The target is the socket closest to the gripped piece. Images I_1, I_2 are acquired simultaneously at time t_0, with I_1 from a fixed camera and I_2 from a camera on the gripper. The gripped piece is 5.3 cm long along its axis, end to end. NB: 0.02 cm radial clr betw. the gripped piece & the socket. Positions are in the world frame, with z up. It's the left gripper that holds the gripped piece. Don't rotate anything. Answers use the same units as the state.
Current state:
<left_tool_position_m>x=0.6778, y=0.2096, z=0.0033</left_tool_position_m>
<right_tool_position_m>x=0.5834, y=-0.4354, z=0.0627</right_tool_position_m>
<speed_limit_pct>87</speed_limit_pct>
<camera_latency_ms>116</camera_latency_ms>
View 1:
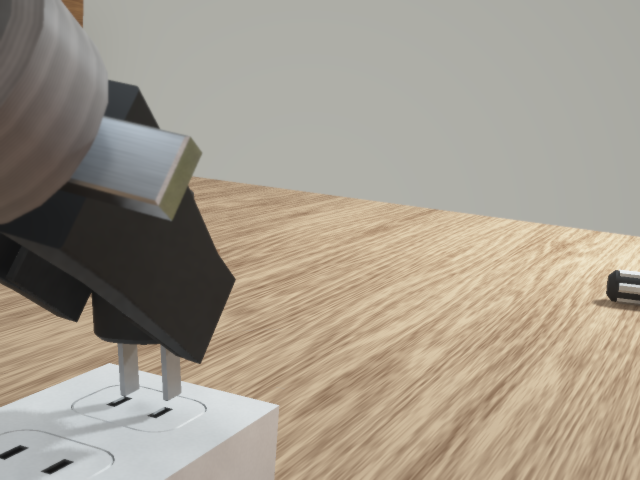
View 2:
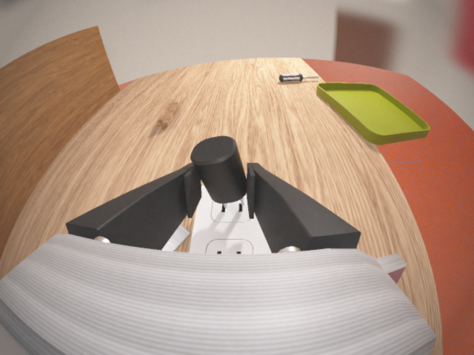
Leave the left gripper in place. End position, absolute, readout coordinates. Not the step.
x=0.6778, y=0.2096, z=0.0033
